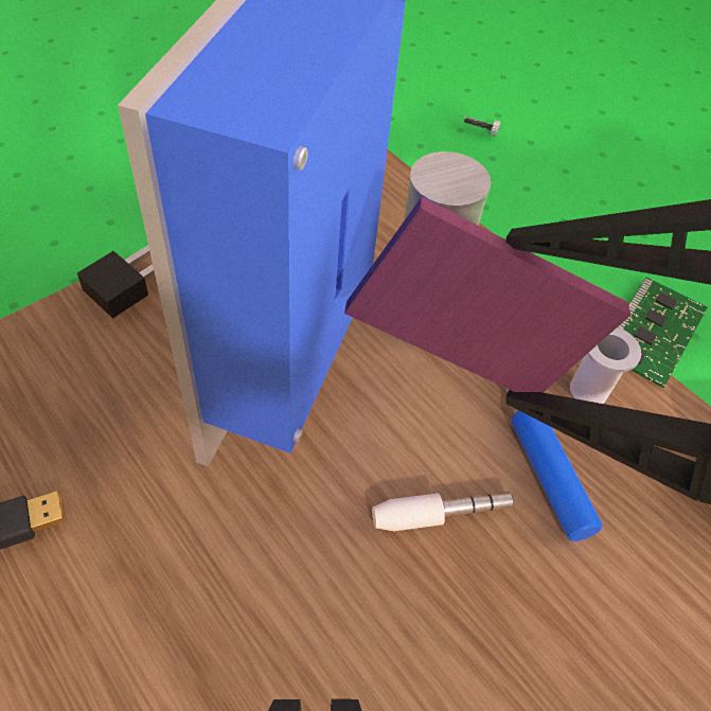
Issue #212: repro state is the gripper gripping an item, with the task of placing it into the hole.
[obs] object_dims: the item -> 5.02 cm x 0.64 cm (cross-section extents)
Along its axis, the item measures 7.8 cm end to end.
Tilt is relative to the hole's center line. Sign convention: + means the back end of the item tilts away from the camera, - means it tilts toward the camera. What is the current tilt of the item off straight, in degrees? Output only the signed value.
+22
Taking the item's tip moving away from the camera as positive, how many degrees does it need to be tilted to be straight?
22°
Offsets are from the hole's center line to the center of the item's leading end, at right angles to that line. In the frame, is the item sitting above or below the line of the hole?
Above
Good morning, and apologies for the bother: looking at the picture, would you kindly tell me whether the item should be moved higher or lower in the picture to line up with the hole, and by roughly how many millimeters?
Lower, by 0.8 mm
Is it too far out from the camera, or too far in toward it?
Too far in toward the camera, 15.0 mm.
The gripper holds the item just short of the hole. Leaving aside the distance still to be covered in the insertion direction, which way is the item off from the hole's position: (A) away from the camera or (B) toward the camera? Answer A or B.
B
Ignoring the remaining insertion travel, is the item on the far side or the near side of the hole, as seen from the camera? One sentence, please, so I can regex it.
It is on the near side.
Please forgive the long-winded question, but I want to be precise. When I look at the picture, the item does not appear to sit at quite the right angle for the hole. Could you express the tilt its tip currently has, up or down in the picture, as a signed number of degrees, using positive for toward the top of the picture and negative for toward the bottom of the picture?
+9°
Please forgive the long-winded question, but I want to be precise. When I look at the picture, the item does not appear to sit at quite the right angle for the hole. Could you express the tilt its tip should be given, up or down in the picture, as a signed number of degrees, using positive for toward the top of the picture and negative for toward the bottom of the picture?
-9°
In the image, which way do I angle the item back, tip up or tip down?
Tip down
